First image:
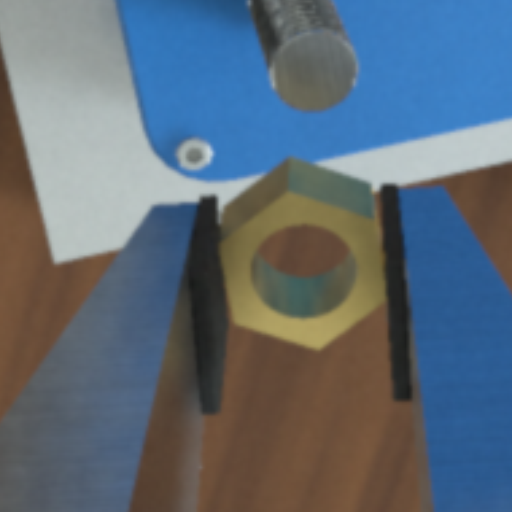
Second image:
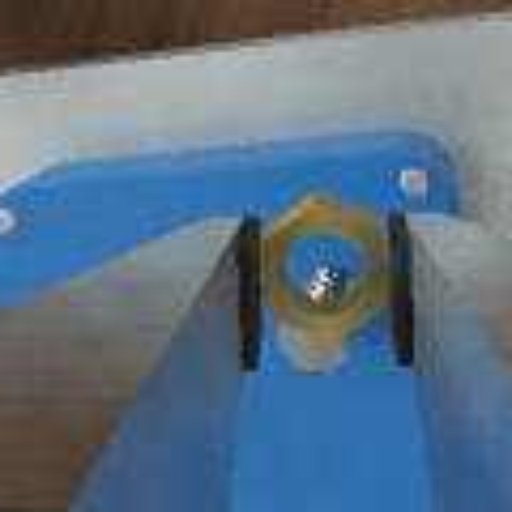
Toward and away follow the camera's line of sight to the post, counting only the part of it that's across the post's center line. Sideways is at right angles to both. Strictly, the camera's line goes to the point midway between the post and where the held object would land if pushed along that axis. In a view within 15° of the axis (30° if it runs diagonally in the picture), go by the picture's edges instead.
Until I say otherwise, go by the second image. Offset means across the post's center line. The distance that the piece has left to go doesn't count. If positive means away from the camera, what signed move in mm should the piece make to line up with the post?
+14.6 mm
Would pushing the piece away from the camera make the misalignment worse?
No
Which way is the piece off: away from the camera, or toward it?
toward
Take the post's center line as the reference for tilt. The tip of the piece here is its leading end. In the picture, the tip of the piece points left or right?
left
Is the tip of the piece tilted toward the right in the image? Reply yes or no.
no
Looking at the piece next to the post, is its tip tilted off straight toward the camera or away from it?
Its tip is tilted off away from the camera.
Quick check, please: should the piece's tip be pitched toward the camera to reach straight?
Yes
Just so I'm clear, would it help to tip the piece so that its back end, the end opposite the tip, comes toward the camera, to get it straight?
No
